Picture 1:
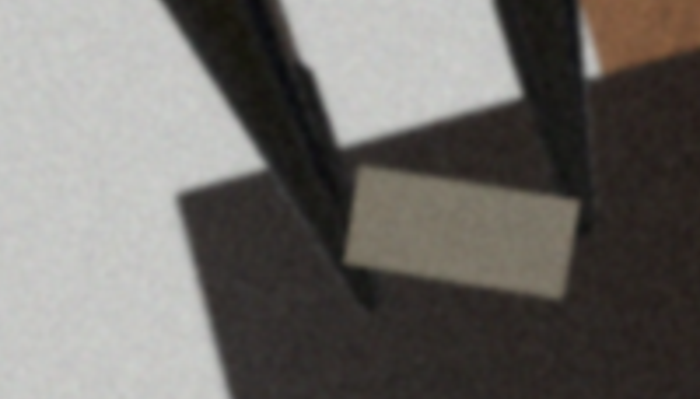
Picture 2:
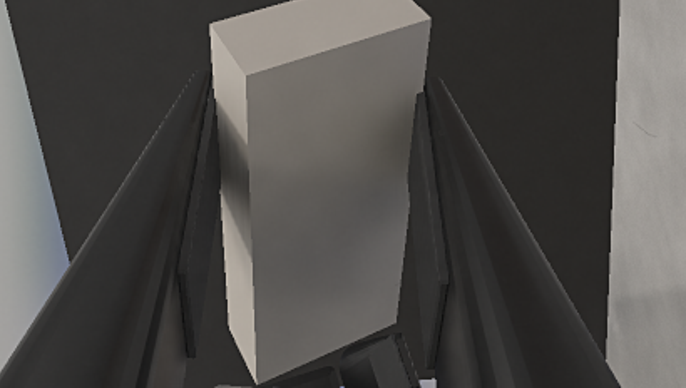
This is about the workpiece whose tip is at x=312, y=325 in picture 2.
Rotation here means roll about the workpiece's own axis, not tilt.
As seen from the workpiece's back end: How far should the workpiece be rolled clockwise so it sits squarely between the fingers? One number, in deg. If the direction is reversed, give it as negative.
29
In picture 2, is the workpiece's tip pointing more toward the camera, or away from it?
Away
